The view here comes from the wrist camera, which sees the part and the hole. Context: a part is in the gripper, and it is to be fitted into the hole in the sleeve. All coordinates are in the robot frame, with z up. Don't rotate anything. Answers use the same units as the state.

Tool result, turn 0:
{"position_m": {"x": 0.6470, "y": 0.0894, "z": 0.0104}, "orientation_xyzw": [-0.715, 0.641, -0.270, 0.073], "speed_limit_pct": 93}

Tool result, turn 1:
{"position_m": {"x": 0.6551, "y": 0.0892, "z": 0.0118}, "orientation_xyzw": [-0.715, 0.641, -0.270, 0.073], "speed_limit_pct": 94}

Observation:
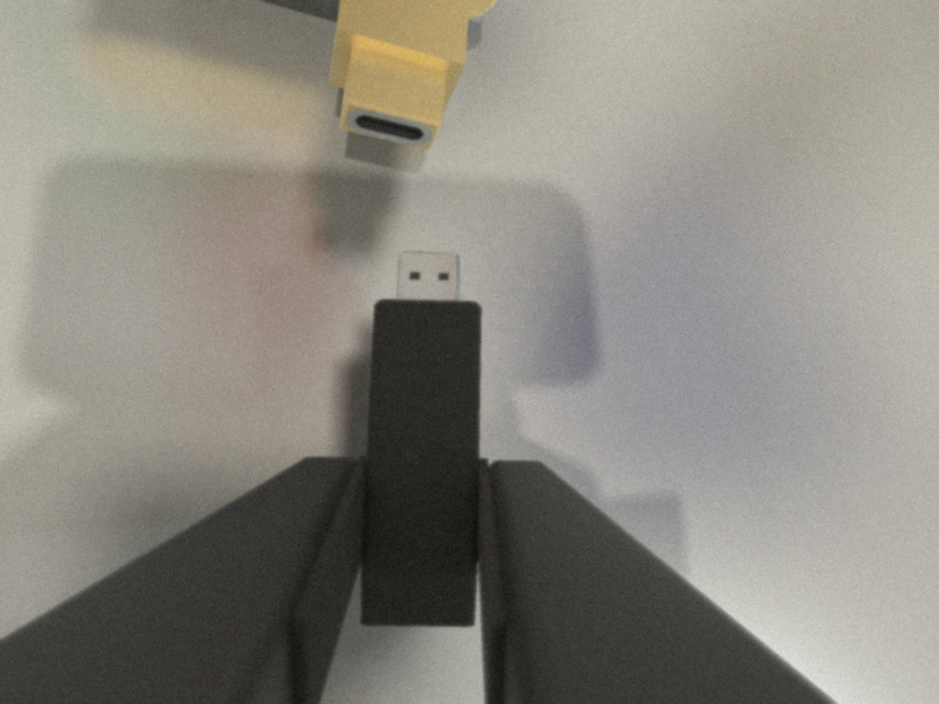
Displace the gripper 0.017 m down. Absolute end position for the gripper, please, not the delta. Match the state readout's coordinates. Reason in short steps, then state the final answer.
Now at {"x": 0.6551, "y": 0.0892, "z": 0.0118}
Move by {"x": 0.0000, "y": 0.0000, "z": -0.0170}
x: 0.6551 + 0.0000 = 0.6551
y: 0.0892 + 0.0000 = 0.0892
z: 0.0118 - 0.0170 = -0.0052
Final answer: {"x": 0.6551, "y": 0.0892, "z": -0.0052}
